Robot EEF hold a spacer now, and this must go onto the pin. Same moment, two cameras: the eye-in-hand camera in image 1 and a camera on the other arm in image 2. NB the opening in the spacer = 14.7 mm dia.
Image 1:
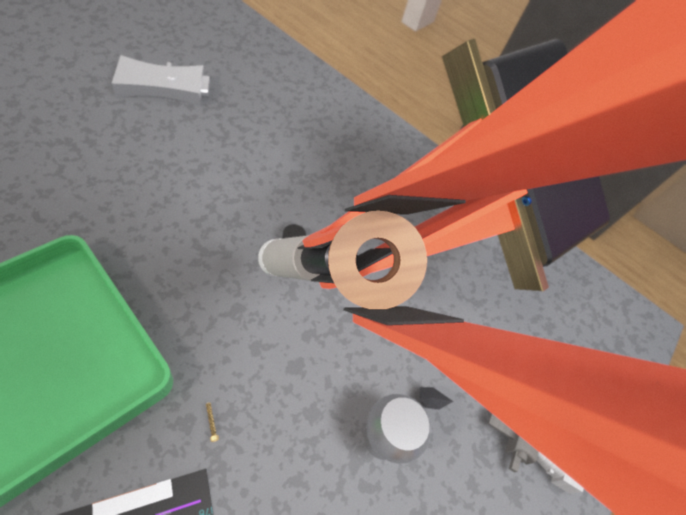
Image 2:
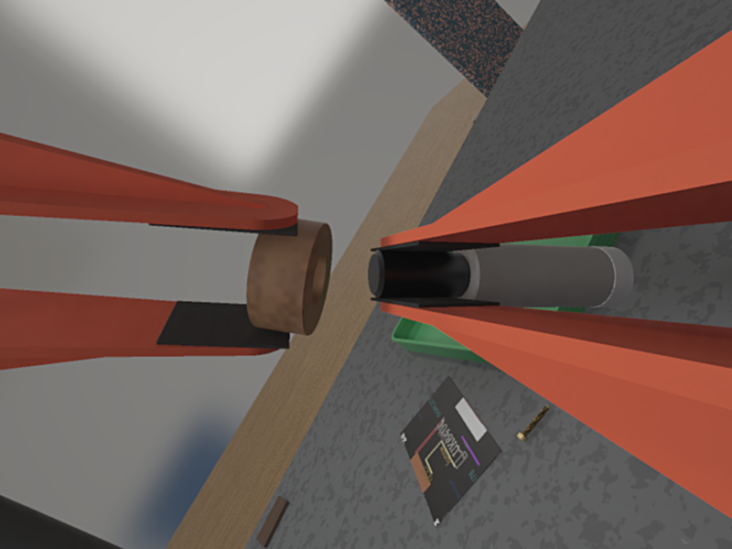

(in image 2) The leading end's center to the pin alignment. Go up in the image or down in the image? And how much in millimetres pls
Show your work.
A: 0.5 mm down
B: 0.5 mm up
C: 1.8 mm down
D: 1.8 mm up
Leading end at [319, 279], pin at [373, 273]
Gap along the axis ≈ 16.7 mm
Pushed straight on, it lands at [376, 280]
Its miss has a component of 6.1 px down in the image
Scale that way ≈ 3.41 px/mm
Offset = 6.1 / 3.41 = 1.8 mm
Answer: D
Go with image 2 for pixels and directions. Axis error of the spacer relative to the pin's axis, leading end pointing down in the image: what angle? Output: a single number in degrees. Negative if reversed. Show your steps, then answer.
Leading end at [319, 279]
10 mm back along its center line: [285, 273]
If it were straight, that would be at [283, 279]
The difference has a component of 5.2 px up in the image
At about 3.6 px/mm, that's 5.2 / 3.6 = 1.4 mm
Its back end leans asin(1.4 / 10) = 8° that way, so its leading end points down in the image
Answer: +8
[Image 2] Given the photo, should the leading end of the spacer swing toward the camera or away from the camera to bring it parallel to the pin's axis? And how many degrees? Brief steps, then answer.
If it were straight, the spacer would be seen about 80° from end-on
It's seen about 102° from end-on
Its back end leans 102 - 80 = 22° away from the camera, so its leading end points toward the camera
Answer: away, 22°
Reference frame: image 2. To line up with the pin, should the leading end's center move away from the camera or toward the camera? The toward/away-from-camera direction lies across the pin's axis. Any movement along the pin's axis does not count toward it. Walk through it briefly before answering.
Image 2: leading end at [319, 279], pin at [373, 273]
Image 1: leading end at [372, 259], pin at [342, 258]
Let g be the gap along the axis, d the offset away from image 2's camera, and s the offset downward in image 2
s ≈ 1.8 mm
In image 2 it looks 15.1 mm out along the axis: 0.96 g + 0.29 d = 15.1
In image 1 it looks 10.7 mm out along the axis: 0.44 g - 0.82 d + 0.37 s = 10.7
Solving: g = 16.7 mm, d = -3.3 mm
Answer: away
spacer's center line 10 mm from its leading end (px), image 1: [376, 259]
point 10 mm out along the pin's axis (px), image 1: [354, 258]
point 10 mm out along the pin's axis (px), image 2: [340, 273]
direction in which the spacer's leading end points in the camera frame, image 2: [0.98, 0.16, -0.10]
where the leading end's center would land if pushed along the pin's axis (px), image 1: [351, 259]
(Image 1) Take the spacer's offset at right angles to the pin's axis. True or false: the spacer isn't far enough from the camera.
False
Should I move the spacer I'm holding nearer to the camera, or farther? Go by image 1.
I should move it nearer.
